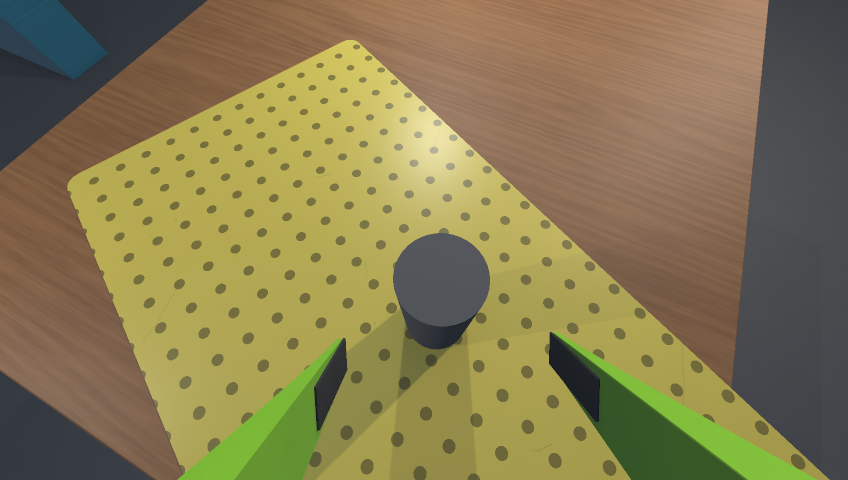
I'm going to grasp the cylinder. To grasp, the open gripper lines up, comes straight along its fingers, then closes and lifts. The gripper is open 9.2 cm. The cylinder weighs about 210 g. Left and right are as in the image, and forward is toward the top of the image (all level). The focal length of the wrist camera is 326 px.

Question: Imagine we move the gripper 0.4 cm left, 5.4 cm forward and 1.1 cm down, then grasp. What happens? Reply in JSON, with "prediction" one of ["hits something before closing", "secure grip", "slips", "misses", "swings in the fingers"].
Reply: {"prediction": "secure grip"}

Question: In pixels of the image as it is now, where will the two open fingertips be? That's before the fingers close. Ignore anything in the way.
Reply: (353, 252) and (519, 247)

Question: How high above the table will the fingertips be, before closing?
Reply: 11.3 cm

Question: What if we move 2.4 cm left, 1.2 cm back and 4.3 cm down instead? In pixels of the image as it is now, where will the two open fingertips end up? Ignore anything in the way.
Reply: (318, 384) and (483, 379)

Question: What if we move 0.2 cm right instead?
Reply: (351, 353) and (554, 347)

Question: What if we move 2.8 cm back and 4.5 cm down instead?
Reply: (360, 415) and (528, 410)

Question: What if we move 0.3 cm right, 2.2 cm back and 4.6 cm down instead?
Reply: (366, 403) and (532, 398)
